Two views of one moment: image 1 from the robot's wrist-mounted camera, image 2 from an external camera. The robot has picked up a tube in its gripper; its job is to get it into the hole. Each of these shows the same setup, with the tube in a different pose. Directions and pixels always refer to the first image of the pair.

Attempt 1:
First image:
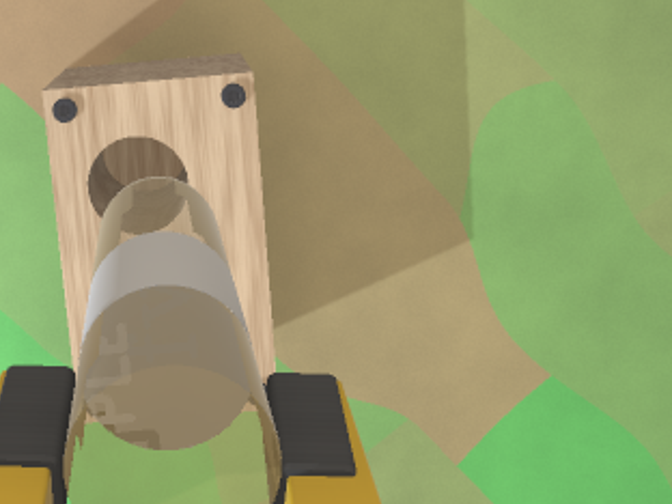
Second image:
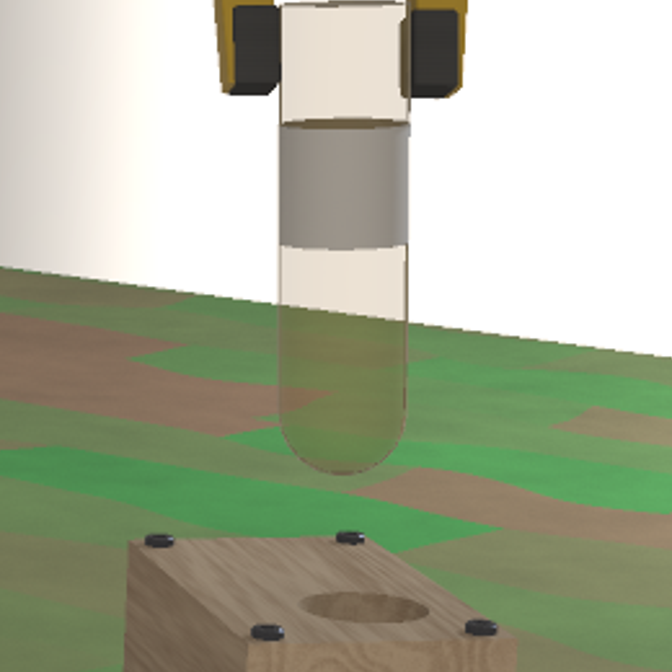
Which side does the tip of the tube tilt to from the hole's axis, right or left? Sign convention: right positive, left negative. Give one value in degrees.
-3
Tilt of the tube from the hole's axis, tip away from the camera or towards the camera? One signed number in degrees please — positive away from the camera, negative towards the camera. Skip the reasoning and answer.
0
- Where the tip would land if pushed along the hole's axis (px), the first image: (160, 186)

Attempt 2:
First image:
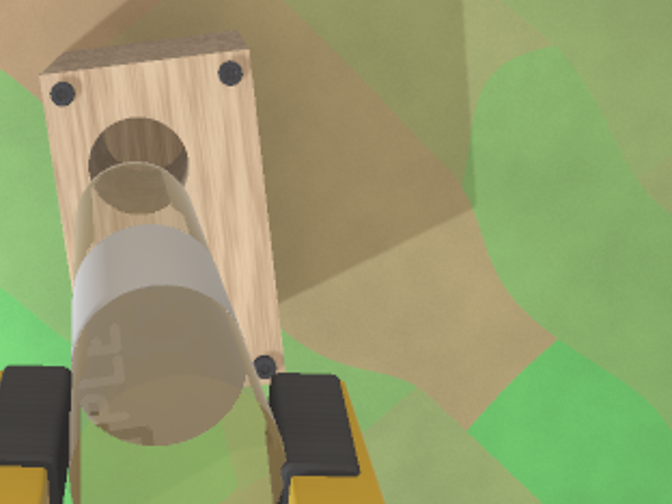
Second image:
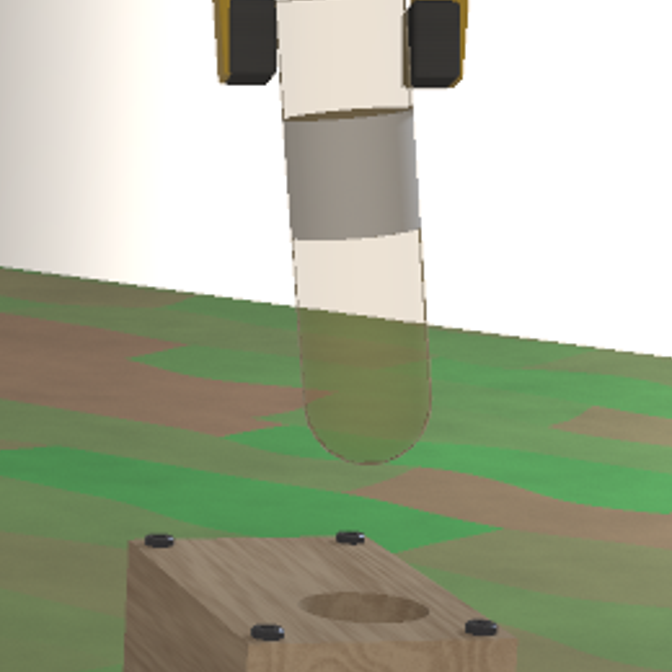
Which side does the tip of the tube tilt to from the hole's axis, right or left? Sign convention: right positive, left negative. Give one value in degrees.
-7
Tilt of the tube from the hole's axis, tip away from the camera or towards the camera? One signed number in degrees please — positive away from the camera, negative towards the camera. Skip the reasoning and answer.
-1
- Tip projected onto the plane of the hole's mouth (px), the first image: (138, 166)
